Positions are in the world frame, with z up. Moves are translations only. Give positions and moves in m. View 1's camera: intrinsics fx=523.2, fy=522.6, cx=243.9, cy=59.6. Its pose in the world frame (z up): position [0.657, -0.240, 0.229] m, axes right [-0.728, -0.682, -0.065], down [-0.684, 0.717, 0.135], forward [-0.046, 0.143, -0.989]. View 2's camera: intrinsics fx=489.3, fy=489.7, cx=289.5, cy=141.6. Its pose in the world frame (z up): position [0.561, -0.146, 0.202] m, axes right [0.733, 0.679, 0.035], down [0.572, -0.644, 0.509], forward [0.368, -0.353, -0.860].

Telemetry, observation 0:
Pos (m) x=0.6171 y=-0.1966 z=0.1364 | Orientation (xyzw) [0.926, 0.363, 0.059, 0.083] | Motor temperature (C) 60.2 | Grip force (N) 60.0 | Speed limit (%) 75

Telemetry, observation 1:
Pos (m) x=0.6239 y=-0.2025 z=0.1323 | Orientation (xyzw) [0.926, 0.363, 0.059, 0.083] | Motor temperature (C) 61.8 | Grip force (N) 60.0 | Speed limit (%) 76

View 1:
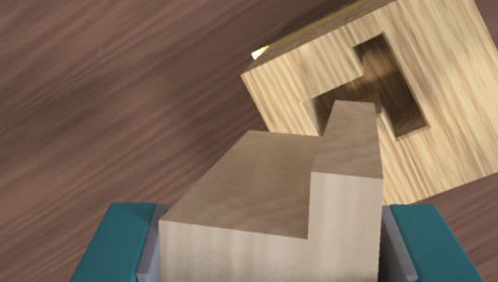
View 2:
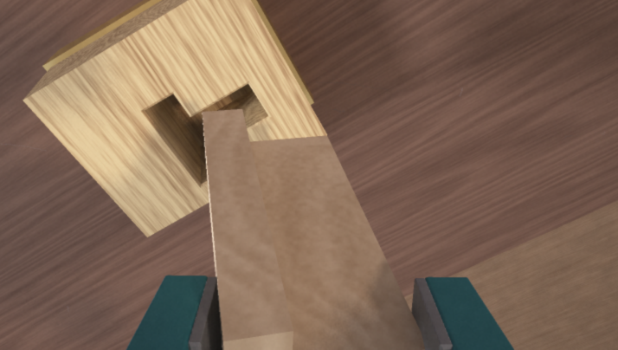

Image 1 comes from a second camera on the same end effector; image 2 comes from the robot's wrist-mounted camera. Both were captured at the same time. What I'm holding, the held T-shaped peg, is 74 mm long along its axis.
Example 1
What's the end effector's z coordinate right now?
0.1323
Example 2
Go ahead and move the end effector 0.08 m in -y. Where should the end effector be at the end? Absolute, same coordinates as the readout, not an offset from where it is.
x=0.6239 y=-0.2825 z=0.1323
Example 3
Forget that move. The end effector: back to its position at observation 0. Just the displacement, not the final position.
x=-0.0068 y=0.0059 z=0.0041
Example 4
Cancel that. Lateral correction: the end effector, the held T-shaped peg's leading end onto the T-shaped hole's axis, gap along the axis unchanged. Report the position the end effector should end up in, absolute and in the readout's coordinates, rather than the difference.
x=0.6178 y=-0.2167 z=0.1348
